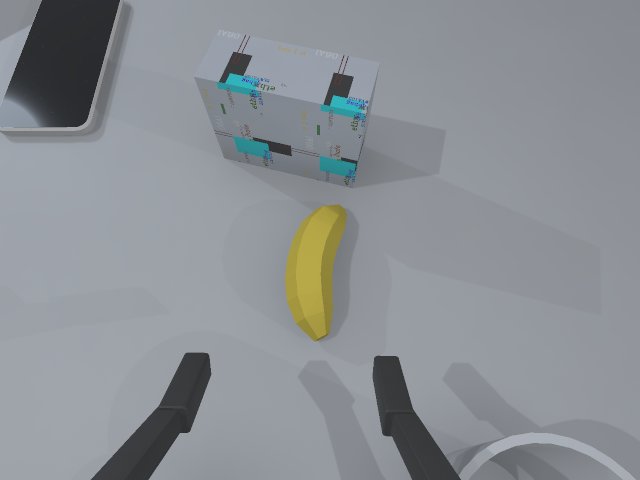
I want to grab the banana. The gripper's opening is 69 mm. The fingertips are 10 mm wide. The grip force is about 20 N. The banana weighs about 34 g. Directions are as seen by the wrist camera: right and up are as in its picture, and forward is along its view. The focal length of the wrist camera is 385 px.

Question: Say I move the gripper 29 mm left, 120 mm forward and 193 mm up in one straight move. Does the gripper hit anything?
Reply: Yes
